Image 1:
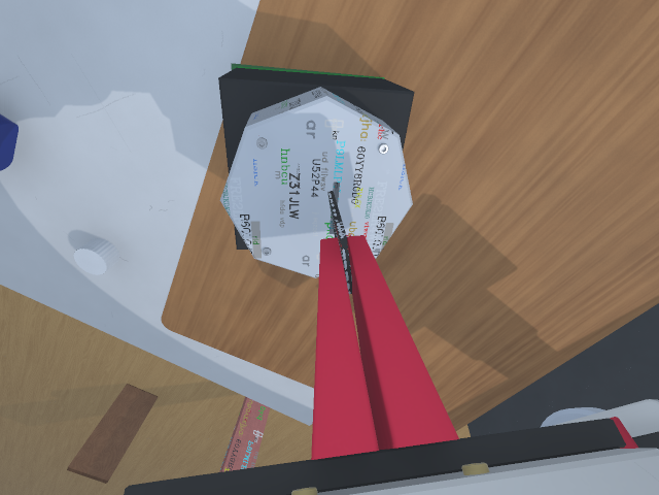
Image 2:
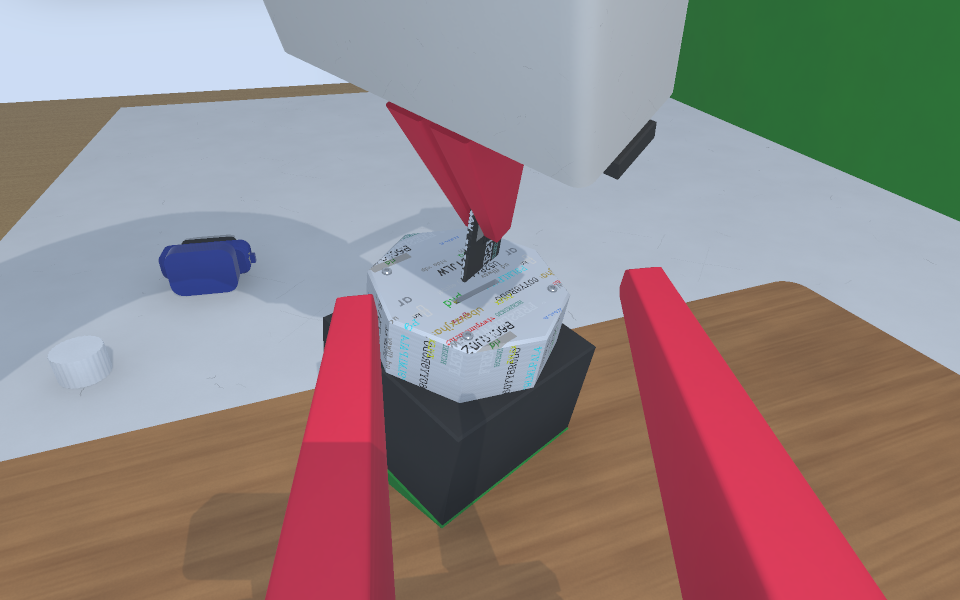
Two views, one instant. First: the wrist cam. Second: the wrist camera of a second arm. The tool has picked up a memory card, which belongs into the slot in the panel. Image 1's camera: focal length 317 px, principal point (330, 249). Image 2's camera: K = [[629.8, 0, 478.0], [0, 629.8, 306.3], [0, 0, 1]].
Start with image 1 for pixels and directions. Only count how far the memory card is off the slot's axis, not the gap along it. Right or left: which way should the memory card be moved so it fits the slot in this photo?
right
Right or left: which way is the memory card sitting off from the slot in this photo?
left
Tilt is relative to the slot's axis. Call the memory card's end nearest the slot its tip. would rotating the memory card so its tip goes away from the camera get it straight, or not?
yes
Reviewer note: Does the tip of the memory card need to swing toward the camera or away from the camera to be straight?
The tip needs to swing 2° away from the camera.
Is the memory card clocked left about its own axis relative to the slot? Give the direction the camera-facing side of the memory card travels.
yes
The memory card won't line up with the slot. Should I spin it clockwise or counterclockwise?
Spin it 12° clockwise.
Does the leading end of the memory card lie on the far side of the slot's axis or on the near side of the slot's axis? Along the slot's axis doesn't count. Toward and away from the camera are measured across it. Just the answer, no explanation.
near side
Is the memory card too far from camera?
No
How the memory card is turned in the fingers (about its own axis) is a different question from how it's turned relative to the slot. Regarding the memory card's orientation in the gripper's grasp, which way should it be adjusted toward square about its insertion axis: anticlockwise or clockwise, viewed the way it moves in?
Clockwise
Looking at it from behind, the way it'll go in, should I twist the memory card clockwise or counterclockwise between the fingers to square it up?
clockwise
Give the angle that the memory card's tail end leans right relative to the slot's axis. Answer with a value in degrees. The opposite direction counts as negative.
0
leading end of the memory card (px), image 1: (334, 217)
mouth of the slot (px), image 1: (334, 209)
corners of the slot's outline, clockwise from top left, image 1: (333, 182), (339, 182), (335, 233), (329, 233)
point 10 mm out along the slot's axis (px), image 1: (337, 220)
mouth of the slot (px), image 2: (476, 291)
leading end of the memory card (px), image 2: (480, 267)
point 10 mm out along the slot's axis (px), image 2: (480, 270)
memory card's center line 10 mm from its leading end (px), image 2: (483, 246)
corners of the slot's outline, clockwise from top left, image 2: (451, 300), (495, 278), (500, 282), (456, 304)
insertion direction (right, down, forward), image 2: [-0.14, 0.77, 0.63]
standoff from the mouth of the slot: 10.3 mm
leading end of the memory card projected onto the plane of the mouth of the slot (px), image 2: (476, 288)
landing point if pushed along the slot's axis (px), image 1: (331, 206)
